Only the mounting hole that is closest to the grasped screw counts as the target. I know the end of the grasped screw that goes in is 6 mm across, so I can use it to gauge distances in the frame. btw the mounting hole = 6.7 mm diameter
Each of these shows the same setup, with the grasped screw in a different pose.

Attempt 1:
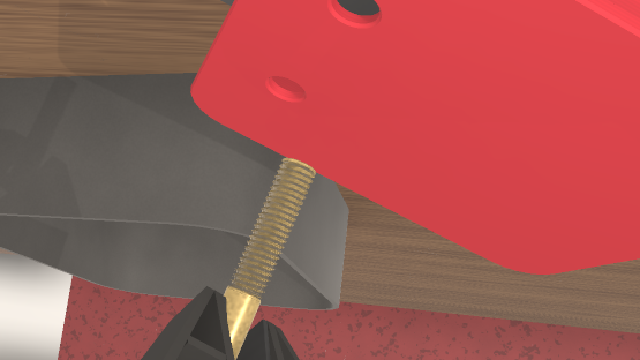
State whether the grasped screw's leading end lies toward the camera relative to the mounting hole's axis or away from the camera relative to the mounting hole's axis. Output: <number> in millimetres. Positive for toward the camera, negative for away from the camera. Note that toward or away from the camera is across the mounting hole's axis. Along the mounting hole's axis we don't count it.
3.9
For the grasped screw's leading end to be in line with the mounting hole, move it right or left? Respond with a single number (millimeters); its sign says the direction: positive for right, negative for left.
-7.1
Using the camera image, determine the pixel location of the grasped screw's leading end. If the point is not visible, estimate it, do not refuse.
[299, 165]
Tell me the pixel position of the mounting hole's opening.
[285, 89]
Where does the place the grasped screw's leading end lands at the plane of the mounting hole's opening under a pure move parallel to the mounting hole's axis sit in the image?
[329, 95]
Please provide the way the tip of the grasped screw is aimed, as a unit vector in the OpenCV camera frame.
[0.40, -0.91, 0.08]

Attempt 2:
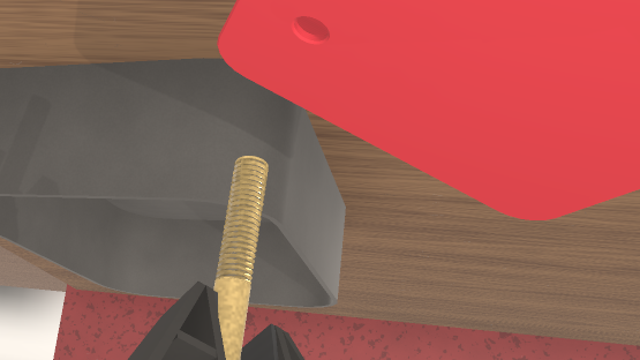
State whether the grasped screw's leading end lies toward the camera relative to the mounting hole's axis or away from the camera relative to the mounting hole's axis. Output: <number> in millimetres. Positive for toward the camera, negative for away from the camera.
0.0
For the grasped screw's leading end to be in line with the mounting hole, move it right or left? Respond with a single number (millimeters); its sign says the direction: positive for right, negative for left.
0.0
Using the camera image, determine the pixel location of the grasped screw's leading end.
[251, 164]
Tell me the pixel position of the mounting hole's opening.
[310, 30]
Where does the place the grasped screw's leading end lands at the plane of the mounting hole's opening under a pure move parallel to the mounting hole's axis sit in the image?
[310, 30]
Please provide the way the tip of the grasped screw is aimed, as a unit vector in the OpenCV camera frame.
[0.16, -0.90, 0.39]

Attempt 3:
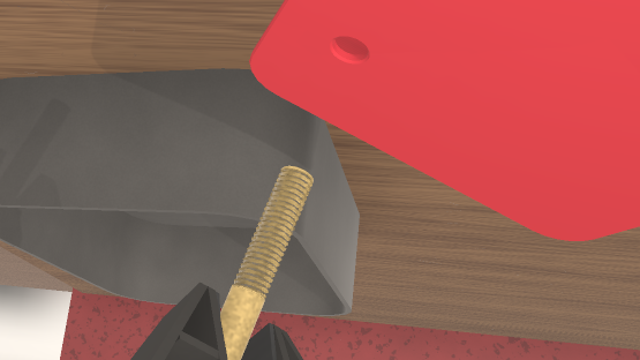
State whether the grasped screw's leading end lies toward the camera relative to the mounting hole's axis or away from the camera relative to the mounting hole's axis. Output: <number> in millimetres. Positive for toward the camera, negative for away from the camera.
0.0
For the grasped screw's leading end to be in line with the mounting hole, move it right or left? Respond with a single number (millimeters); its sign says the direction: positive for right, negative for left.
0.0
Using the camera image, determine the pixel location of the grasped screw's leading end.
[297, 174]
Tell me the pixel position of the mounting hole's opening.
[349, 50]
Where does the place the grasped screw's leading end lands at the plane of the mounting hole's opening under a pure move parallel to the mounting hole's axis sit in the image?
[349, 50]
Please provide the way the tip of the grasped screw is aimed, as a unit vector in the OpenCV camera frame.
[0.39, -0.88, 0.28]

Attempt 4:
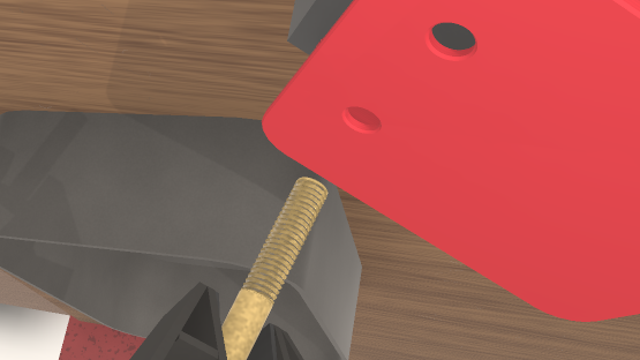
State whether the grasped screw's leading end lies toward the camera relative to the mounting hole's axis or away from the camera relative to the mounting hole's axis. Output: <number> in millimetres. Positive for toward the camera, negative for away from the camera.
1.3
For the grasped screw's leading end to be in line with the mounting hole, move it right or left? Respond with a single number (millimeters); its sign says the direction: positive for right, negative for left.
2.5
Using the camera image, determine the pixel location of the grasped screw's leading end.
[312, 186]
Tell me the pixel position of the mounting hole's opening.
[361, 120]
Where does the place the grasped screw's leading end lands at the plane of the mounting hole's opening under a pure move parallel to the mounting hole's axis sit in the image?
[350, 110]
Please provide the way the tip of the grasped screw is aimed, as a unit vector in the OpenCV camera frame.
[0.45, -0.83, 0.33]

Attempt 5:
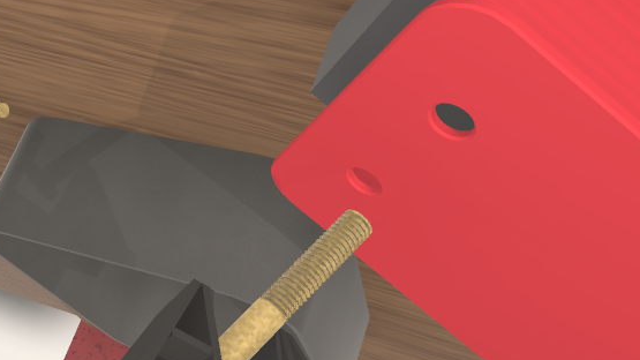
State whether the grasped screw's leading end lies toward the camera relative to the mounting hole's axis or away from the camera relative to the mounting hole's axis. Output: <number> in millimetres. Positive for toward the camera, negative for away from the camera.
5.8
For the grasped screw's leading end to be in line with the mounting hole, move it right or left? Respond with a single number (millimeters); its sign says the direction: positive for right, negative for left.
-3.3
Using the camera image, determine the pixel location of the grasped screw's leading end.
[358, 221]
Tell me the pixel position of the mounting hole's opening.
[363, 181]
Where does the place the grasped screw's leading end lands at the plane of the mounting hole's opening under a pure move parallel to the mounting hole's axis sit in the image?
[389, 177]
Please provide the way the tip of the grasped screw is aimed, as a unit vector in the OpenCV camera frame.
[0.70, -0.65, 0.30]
